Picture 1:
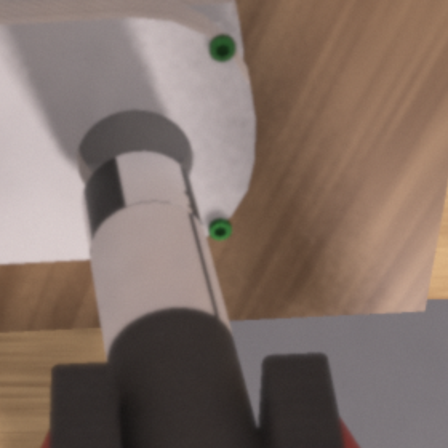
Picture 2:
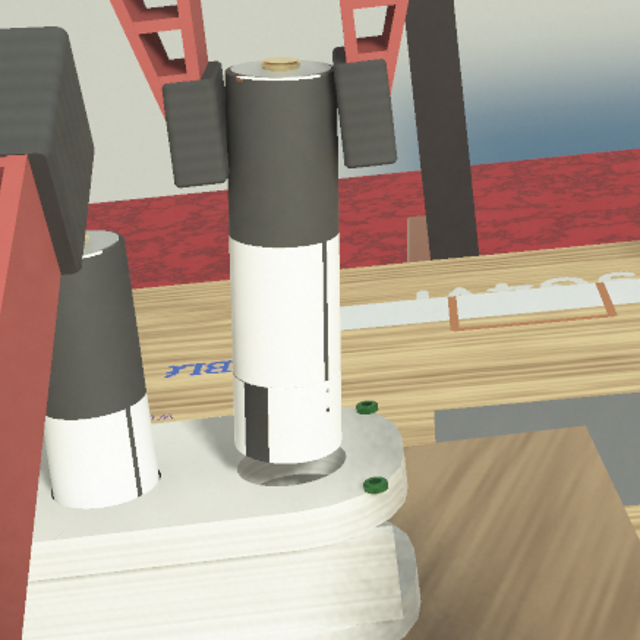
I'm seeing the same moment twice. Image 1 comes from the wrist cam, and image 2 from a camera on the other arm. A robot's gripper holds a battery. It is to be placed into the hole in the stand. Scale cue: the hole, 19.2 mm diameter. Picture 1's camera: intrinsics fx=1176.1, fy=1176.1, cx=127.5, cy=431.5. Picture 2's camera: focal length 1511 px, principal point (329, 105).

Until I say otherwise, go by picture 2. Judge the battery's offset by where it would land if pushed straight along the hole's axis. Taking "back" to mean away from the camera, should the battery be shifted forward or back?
back
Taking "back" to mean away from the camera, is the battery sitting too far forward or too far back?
too far forward
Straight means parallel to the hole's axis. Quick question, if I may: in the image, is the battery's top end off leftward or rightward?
It is off 6° rightward.
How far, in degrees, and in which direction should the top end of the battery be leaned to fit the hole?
6° to the left
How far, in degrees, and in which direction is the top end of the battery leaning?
6° to the right
